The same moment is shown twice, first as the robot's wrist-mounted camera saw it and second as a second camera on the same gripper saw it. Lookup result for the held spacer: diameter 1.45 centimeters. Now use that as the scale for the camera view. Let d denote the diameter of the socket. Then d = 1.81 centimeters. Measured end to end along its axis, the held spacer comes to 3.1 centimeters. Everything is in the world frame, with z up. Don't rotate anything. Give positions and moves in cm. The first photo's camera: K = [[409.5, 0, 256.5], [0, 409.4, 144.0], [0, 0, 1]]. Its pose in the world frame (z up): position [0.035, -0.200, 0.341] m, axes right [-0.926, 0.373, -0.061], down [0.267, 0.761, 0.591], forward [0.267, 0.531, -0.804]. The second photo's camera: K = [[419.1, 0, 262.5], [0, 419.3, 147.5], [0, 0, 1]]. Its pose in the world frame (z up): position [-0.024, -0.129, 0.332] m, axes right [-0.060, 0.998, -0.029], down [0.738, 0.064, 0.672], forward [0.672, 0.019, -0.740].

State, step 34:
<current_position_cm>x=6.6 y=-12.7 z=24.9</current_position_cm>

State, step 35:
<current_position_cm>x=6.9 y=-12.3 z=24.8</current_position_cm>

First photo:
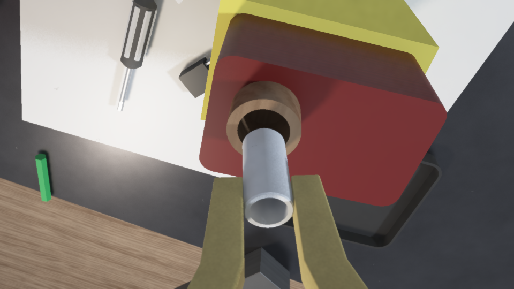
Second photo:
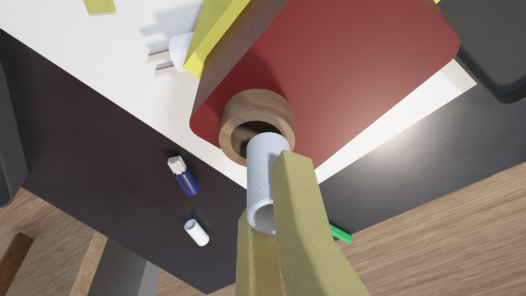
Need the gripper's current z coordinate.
24.8 cm
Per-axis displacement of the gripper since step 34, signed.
x=0.3 y=0.4 z=-0.1
